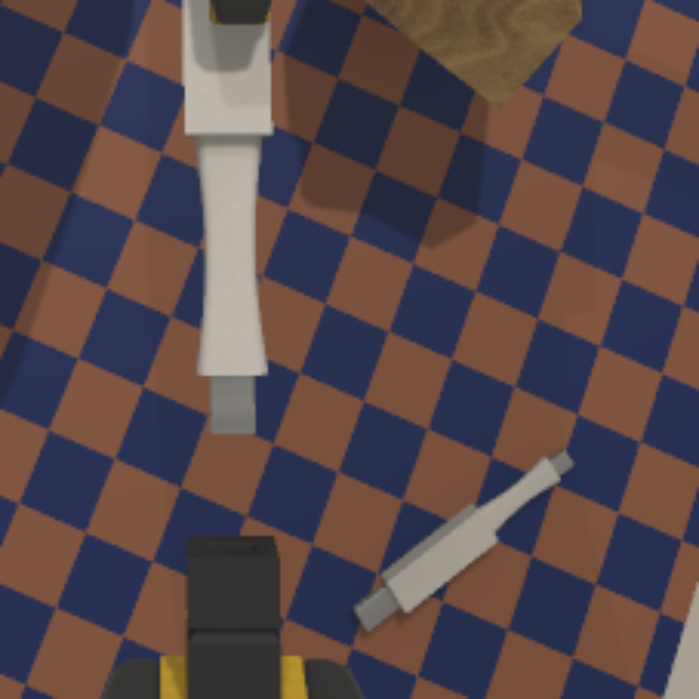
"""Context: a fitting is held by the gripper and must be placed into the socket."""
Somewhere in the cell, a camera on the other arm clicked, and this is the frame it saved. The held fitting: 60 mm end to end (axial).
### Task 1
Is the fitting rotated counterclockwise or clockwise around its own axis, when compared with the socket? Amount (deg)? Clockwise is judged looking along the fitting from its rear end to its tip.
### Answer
Hard to tell from this view: somewhere between 28 deg clockwise and 6 deg counterclockwise. A closer look or another angle would help.
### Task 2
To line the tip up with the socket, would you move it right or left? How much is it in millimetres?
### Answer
0.2 mm left
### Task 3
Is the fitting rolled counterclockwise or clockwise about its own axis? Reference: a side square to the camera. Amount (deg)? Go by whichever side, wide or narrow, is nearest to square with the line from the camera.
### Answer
Hard to tell from this view: probably between 12 deg clockwise and 21 deg counterclockwise. A closer look or another angle would help.
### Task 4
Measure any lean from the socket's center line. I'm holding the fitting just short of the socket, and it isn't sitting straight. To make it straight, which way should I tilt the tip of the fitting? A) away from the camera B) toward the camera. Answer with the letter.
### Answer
A
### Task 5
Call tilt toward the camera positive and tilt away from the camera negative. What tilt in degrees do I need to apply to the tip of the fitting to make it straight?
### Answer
-4°
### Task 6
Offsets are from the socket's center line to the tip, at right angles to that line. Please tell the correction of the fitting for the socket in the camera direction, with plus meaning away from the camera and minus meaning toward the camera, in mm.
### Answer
+9.6 mm
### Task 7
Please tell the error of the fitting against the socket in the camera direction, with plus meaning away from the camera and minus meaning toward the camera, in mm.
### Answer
-9.6 mm
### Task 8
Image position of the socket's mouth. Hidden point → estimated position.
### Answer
[232, 546]
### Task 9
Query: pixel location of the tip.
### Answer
[233, 431]
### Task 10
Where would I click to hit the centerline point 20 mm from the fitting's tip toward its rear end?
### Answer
[229, 189]
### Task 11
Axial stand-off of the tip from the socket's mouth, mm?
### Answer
11.5 mm
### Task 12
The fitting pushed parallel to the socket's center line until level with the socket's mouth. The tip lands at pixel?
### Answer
[234, 579]
